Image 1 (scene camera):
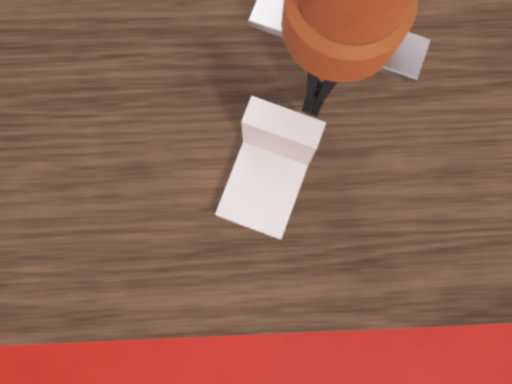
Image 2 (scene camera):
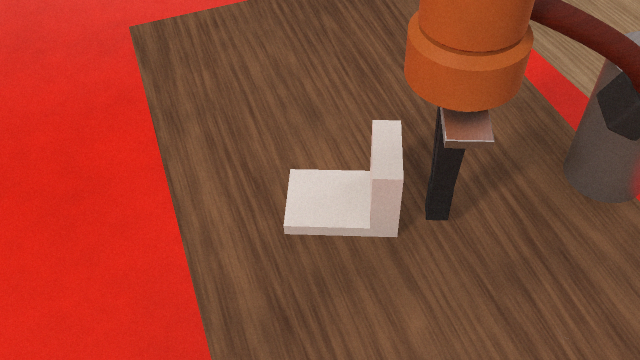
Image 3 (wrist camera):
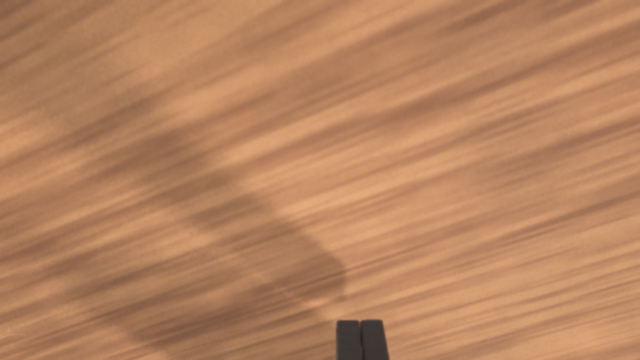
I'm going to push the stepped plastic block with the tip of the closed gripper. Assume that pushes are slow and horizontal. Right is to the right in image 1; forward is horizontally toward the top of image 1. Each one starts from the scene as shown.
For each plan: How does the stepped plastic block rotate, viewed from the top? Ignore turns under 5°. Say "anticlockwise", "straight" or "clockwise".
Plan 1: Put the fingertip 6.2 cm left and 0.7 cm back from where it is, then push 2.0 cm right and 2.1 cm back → straight
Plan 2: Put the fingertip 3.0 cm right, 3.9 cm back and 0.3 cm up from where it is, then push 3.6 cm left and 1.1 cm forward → anticlockwise
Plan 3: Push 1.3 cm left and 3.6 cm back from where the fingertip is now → clockwise
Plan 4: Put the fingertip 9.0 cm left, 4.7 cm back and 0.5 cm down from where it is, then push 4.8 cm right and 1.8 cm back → anticlockwise
